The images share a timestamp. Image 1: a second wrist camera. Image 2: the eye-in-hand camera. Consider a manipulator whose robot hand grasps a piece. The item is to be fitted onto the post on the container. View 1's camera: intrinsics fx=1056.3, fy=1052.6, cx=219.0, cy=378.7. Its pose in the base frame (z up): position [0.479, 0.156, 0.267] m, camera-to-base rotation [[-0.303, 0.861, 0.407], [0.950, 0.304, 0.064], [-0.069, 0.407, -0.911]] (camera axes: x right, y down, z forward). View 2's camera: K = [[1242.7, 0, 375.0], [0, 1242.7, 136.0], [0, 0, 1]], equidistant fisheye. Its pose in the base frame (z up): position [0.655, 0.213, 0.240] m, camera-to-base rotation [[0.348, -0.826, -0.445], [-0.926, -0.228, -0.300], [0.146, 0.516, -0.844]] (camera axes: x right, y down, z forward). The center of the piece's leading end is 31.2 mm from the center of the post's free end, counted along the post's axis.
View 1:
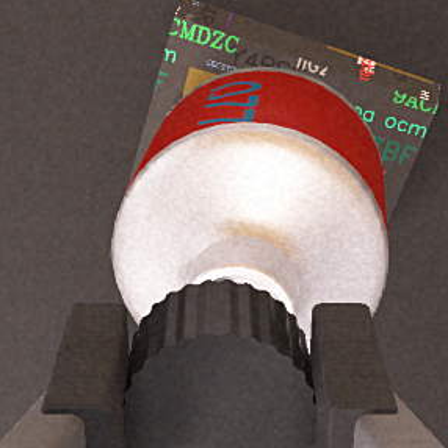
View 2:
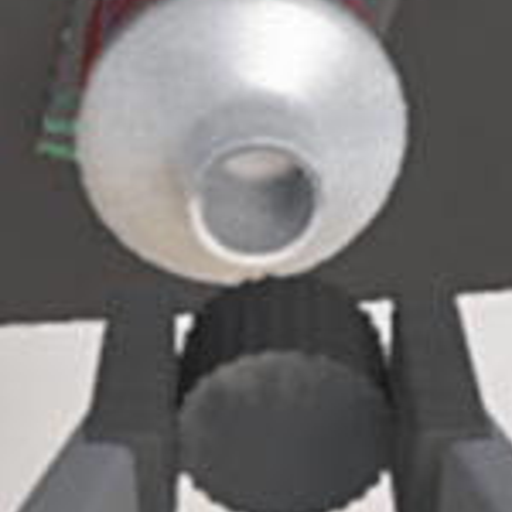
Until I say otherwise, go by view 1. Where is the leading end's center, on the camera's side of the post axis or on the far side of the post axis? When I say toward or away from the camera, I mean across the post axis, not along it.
Camera's side
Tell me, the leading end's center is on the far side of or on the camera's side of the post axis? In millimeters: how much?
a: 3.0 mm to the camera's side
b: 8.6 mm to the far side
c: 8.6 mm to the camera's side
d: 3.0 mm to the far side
c
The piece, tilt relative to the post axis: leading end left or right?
Left
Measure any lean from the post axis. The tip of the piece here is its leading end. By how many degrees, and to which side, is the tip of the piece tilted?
6° to the left
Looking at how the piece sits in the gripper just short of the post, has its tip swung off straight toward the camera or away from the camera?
Its tip has swung 2° away from the camera.
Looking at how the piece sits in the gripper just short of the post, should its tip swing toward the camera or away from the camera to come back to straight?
Its tip should swing 2° toward the camera.
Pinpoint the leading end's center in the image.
(219, 360)
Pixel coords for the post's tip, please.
(237, 318)
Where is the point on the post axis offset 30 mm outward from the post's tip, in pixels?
(220, 401)
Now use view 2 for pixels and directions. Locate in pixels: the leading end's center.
(282, 360)
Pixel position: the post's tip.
(258, 205)
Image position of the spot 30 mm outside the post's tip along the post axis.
(281, 303)
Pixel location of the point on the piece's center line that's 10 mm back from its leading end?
(284, 403)
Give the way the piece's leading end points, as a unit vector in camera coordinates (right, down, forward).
[-0.08, -0.43, 0.90]
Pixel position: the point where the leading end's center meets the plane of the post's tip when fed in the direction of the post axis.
(258, 252)
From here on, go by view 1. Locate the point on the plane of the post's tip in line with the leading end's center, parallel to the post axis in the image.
(237, 278)
